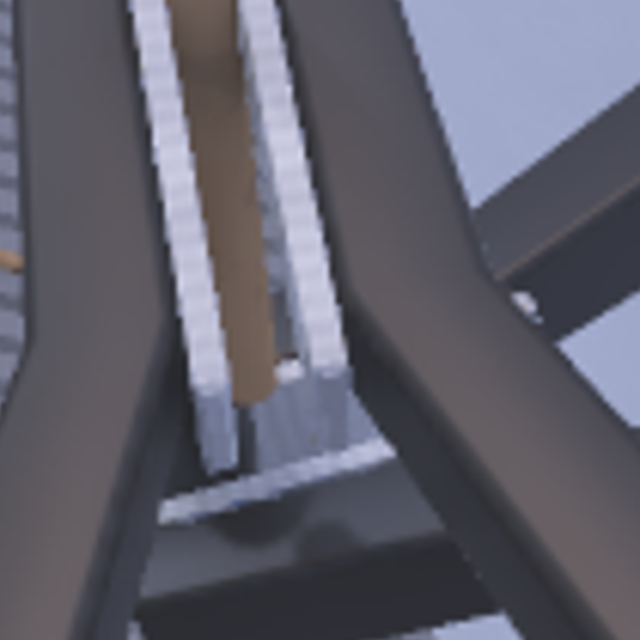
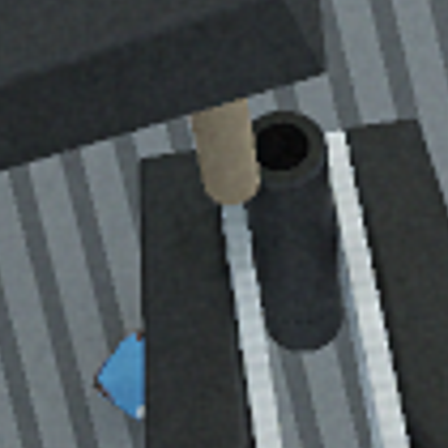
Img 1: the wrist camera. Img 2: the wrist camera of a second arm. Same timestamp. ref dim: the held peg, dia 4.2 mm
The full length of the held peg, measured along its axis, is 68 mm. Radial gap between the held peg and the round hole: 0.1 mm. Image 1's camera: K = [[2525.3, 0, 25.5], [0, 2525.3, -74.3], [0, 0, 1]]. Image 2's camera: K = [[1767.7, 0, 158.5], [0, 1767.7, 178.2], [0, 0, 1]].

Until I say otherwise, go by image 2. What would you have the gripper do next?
Move the held peg 4.1 mm to the right and 2.9 mm further from the camera. Then push it straight in.
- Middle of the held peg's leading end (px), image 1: x=246, y=380
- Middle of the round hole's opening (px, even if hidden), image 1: x=192, y=354
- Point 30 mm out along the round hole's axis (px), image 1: x=144, y=15
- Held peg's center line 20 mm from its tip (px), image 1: x=219, y=159
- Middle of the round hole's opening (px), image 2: x=280, y=146
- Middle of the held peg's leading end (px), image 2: x=231, y=180
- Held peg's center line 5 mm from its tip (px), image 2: x=225, y=145
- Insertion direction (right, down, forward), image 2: [0.13, 0.52, 0.85]
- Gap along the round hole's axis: 1.0 mm
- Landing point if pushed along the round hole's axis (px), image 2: x=232, y=187
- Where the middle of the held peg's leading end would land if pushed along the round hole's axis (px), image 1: x=248, y=390
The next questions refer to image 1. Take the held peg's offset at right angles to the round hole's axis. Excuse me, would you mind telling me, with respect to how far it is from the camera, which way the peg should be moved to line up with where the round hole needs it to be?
Farther from the camera
